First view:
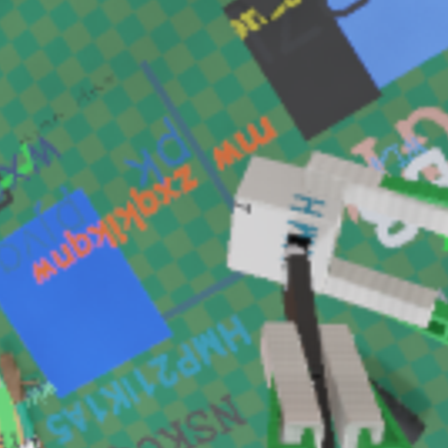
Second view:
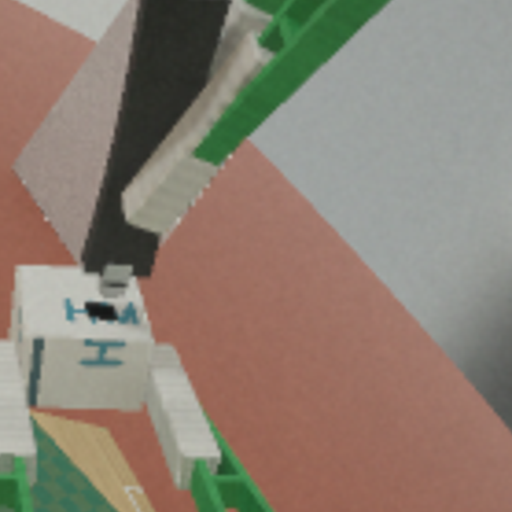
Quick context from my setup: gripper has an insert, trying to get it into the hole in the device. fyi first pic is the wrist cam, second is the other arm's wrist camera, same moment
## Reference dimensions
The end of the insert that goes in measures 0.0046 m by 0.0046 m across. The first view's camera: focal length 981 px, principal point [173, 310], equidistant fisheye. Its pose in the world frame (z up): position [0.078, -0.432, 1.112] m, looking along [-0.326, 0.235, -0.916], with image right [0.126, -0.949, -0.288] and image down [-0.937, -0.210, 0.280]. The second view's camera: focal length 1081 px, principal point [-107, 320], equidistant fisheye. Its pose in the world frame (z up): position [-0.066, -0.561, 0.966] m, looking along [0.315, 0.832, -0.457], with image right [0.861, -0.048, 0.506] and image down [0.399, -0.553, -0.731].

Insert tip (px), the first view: [291, 248]
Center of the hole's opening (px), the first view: [298, 243]
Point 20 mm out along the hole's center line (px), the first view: [276, 305]
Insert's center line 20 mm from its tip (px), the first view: [300, 315]
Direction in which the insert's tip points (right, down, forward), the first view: [-0.01, -0.74, 0.67]
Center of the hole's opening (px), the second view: [101, 311]
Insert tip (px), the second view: [108, 294]
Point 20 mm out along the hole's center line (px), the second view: [115, 211]
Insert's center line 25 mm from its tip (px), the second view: [134, 196]
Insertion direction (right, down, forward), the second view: [-0.03, 0.83, 0.55]
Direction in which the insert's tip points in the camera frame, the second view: [-0.02, 0.61, 0.79]
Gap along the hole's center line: 3.0 mm
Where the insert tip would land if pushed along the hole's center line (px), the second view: [105, 308]
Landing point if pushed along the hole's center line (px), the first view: [294, 239]
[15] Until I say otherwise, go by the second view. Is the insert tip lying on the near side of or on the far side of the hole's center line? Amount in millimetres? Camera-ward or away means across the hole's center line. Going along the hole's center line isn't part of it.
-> 1.1 mm to the far side
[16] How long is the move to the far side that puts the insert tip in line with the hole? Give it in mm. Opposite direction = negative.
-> -1.1
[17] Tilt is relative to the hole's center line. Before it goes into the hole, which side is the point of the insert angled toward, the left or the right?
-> It's angled toward the left.
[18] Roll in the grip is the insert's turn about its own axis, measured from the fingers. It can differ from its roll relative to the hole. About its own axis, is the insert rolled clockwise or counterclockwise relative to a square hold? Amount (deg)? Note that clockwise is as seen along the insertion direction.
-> Can't tell exactly from this view: somewhere between 18° clockwise and 20° counterclockwise. I'd look again from closer, or from another side.
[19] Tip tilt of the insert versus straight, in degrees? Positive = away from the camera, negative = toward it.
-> +19°
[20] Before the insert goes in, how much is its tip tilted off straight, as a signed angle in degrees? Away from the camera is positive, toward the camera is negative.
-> +19°
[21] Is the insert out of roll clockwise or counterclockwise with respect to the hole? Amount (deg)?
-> Can't tell exactly from this view: somewhere between 6° clockwise and 32° counterclockwise. I'd look again from closer, or from another side.
